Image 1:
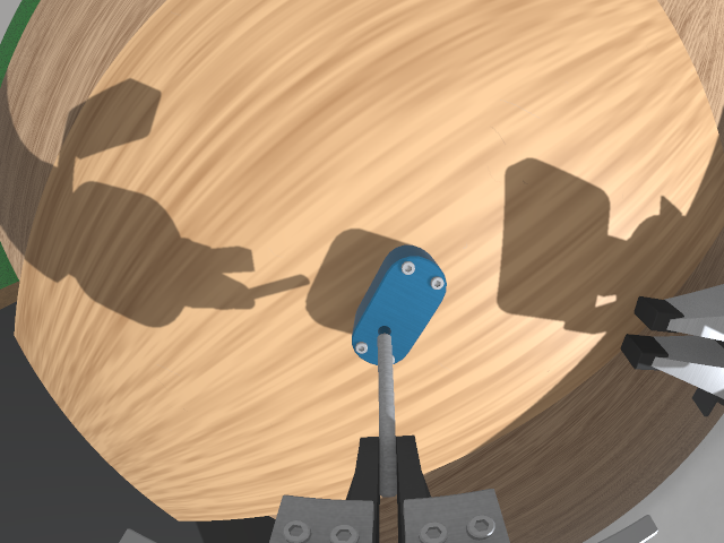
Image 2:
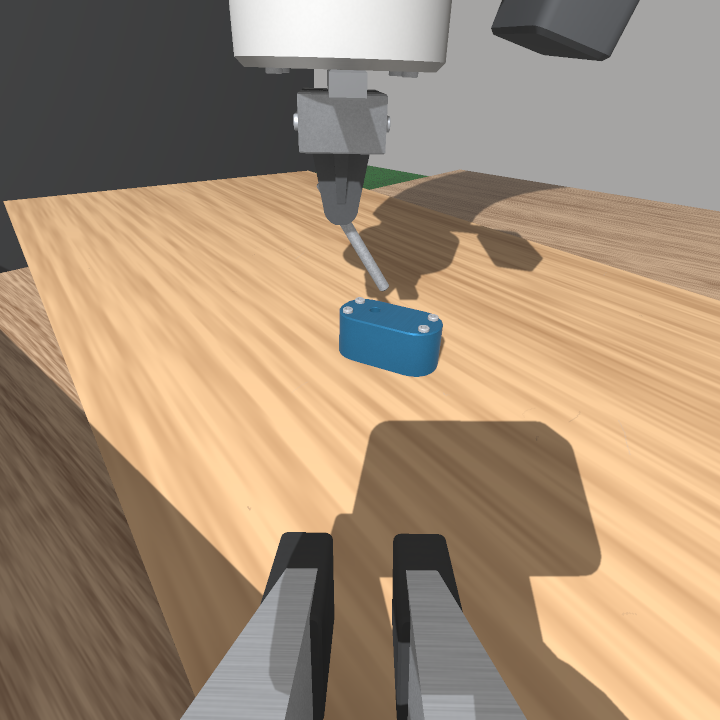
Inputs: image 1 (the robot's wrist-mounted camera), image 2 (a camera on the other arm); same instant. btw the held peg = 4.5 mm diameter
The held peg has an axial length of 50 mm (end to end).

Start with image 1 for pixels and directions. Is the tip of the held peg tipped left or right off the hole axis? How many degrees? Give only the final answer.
0°
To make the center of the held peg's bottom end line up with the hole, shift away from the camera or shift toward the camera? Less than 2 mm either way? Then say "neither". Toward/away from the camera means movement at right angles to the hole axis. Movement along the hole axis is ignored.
away
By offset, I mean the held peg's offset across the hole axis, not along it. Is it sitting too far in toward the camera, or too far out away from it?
Too far in toward the camera
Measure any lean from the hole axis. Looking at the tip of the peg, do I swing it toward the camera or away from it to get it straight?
Away
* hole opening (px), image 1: (384, 331)
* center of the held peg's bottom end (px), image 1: (384, 335)
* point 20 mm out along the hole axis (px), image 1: (385, 363)
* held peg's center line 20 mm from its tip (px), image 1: (386, 394)
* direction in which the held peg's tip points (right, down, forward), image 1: [0.01, -0.74, 0.67]
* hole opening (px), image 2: (375, 310)
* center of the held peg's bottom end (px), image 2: (385, 289)
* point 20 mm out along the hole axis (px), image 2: (377, 265)
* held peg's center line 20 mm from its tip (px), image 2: (361, 249)
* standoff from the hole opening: 9.7 mm
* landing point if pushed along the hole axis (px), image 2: (383, 309)
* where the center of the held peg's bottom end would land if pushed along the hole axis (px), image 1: (383, 322)
